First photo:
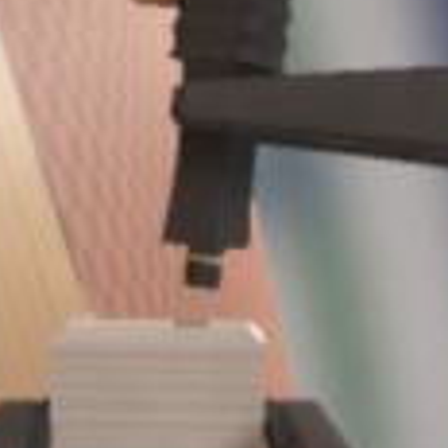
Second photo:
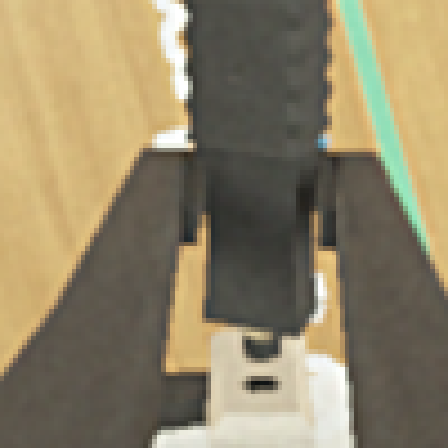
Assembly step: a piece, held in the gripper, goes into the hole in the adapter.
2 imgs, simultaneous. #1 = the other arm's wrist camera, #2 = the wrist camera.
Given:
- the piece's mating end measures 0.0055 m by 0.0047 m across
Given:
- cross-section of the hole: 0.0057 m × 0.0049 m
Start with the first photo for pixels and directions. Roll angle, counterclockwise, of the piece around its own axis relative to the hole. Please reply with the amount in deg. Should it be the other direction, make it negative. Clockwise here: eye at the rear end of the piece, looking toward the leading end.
-23

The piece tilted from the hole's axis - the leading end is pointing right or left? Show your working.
Leading end at x=201, y=287
30 mm back along its center line: x=226, y=76
If it were straight, that would be at x=203, y=75
The difference has a component of 23.5 px right
At about 7.1 px/mm, that's 23.5 / 7.1 = 3.3 mm
Its rear end leans asin(3.3 / 30) = 6° that way, so its leading end points left
Final answer: left
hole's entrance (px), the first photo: x=191, y=323
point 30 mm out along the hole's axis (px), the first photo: x=193, y=111
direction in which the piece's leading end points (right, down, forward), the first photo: [-0.12, 0.97, 0.22]
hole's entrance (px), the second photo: x=261, y=384
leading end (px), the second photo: x=261, y=353
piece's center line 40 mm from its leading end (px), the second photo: x=258, y=63
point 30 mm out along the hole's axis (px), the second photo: x=258, y=169
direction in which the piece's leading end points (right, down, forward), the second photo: [0.00, 0.92, 0.40]
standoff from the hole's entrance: 5.2 mm
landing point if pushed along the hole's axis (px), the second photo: x=262, y=388
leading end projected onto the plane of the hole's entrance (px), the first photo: x=200, y=323
